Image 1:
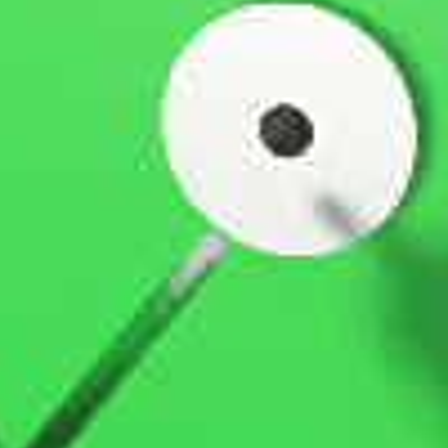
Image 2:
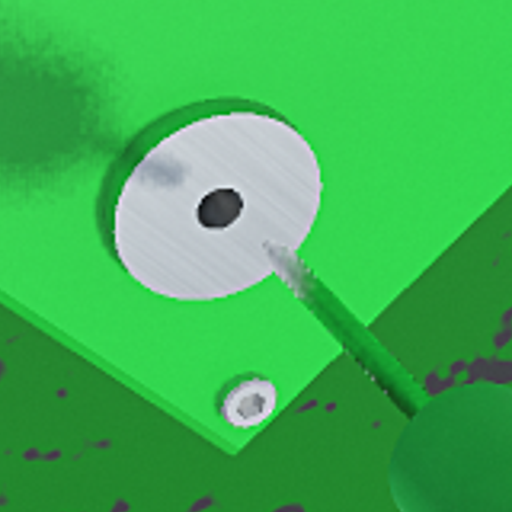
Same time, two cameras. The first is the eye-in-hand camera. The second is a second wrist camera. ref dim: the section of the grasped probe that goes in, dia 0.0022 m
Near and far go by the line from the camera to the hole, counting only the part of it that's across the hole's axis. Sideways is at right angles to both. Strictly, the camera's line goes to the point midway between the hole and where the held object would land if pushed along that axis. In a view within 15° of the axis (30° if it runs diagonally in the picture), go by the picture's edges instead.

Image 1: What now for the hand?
Tilt the grasped probe's rear end 9° toward the top of the picture, pivoting on its tip. Move the grasped probe 3.5 mm toward the top of the picture. Then push it straight in.

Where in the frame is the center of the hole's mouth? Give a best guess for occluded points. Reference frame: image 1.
(286,131)

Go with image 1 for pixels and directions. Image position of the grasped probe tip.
(223,230)

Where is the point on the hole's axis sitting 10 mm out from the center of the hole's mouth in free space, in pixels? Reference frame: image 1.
(231,178)

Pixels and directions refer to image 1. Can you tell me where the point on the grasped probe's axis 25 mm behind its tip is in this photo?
(59,432)

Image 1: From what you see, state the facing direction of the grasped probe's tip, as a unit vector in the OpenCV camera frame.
[0.51, -0.53, 0.68]

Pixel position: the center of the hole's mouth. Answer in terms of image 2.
(219,208)

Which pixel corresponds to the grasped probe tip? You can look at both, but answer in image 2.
(265,242)

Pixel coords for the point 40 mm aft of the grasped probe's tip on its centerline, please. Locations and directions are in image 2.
(499,493)

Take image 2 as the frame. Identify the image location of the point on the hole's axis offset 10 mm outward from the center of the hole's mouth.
(268,276)

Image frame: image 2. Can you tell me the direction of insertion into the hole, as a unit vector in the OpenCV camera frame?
[-0.51, -0.57, 0.64]

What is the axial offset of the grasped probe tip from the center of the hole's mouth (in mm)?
10.2 mm

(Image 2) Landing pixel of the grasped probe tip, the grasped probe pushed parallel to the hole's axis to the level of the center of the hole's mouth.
(215,173)

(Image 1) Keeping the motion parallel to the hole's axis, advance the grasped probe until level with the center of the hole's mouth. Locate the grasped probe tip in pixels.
(279,180)
